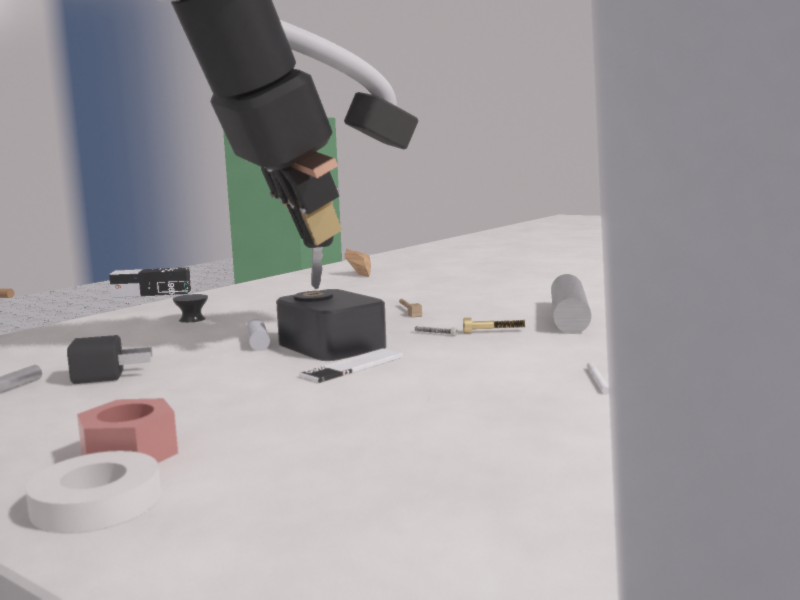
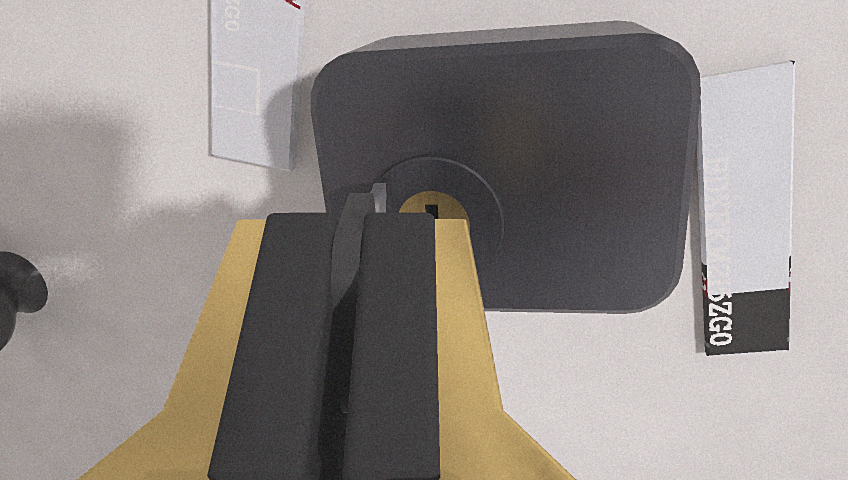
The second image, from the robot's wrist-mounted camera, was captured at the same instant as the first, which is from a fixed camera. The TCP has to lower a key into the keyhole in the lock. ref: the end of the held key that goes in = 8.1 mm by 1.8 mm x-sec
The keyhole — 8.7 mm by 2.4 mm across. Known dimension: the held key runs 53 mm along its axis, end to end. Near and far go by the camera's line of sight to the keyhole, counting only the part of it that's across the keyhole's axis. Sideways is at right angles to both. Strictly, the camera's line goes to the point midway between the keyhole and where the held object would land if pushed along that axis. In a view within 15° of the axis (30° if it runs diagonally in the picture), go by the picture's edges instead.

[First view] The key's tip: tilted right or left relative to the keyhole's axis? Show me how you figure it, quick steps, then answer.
Tip at [316, 288]
30 mm back along its center line: [318, 247]
If it were straight, that would be at [314, 246]
The difference has a component of 3.9 px right
At about 1.44 px/mm, that's 3.9 / 1.44 = 2.7 mm
Its back end leans asin(2.7 / 30) = 5° that way, so its tip points left
Final answer: left
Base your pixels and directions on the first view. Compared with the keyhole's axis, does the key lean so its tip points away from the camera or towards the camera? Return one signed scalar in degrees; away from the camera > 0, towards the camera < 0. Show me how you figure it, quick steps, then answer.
If it were straight, the key would be seen about 80° from end-on
It's seen about 71° from end-on
Its back end leans 80 - 71 = 9° towards the camera, so its tip points away from the camera
Final answer: 9
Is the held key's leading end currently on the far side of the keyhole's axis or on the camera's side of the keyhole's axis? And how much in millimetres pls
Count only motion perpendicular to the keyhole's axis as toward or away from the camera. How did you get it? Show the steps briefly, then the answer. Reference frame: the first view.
The first view: tip at [316, 288], keyhole at [313, 294]
The second view: tip at [381, 189], keyhole at [432, 225]
Let g be the gap along the axis, d the offset away from the first view's camera, and s the offset to the right in the first view
s ≈ 2.3 mm
In the first view it looks 3.7 mm out along the axis: 0.98 g + 0.19 d = 3.7
In the second view it looks -11.5 mm across the axis (right is positive): -0.99 d + 0.1 s = -11.5
Solving: g = 1.5 mm, d = 11.8 mm
Final answer: far side, 11.8 mm
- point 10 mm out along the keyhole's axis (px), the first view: [312, 279]
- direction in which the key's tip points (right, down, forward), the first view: [-0.08, 0.94, 0.32]
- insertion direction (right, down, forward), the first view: [0.03, 0.98, 0.19]
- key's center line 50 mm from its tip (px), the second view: [351, 334]
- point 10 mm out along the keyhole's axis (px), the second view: [424, 247]
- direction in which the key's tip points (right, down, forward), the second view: [0.00, -0.39, 0.92]
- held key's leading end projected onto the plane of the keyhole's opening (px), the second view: [383, 186]
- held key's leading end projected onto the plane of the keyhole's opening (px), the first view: [316, 290]
